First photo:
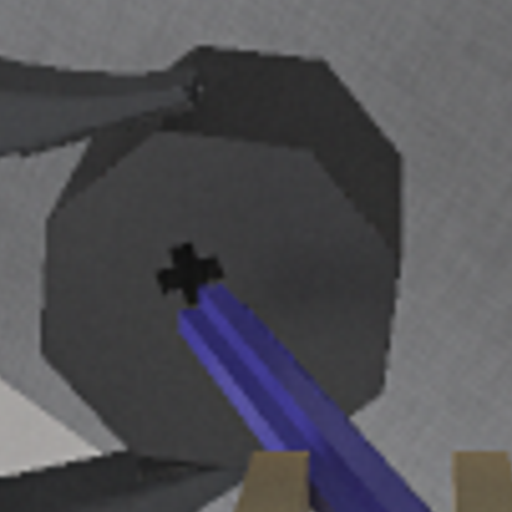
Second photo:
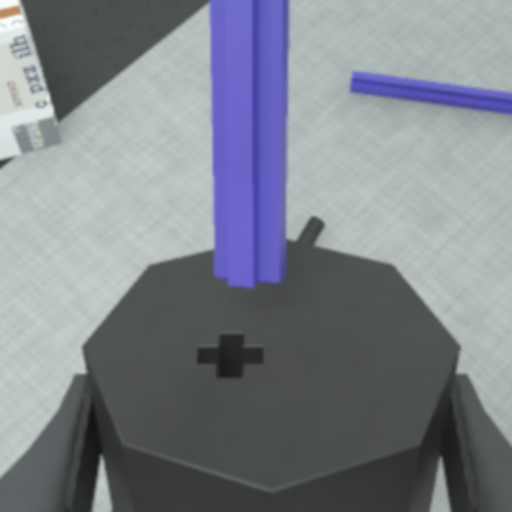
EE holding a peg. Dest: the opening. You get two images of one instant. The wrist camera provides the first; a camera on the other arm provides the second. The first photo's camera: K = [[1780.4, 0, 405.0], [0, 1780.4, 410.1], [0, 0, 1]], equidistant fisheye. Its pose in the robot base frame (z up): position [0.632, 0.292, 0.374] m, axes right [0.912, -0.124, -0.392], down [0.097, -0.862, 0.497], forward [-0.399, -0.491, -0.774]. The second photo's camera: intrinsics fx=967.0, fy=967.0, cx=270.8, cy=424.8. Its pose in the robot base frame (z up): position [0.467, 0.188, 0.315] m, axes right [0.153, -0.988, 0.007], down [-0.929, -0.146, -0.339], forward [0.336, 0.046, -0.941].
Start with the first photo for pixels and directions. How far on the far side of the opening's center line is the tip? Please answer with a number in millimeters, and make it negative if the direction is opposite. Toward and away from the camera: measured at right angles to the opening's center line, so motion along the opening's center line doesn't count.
1
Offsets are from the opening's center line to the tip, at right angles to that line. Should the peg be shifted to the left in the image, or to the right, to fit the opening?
It should be shifted to the left.
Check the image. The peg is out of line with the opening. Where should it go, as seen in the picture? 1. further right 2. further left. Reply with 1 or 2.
2
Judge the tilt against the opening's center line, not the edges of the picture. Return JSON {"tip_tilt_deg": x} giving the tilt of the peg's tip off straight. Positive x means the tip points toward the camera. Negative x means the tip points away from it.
{"tip_tilt_deg": -11}
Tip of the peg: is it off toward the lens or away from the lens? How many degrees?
Away from the lens, 11°
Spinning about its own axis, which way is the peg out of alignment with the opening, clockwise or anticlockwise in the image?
It's out clockwise.
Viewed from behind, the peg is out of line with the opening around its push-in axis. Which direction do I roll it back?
Counterclockwise
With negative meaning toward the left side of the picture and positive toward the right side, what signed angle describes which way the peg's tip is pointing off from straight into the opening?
-17°
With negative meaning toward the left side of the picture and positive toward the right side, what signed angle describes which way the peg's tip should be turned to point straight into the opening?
+17°
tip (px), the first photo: (212, 317)
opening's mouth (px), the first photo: (190, 275)
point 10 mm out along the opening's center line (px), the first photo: (180, 305)
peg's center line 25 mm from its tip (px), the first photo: (266, 383)
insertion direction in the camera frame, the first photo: [0.00, -0.43, 0.90]
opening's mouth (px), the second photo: (230, 354)
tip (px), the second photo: (250, 278)
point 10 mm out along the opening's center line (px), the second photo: (227, 292)
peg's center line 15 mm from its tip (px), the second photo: (249, 152)
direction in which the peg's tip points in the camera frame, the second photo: [-0.01, 0.90, 0.44]
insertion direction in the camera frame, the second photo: [0.00, 0.69, 0.72]
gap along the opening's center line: 10 mm
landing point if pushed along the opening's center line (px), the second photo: (251, 338)
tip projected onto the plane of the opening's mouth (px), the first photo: (220, 287)
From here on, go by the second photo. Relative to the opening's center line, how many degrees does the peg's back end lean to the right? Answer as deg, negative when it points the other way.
1
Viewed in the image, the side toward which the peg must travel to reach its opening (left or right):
Left
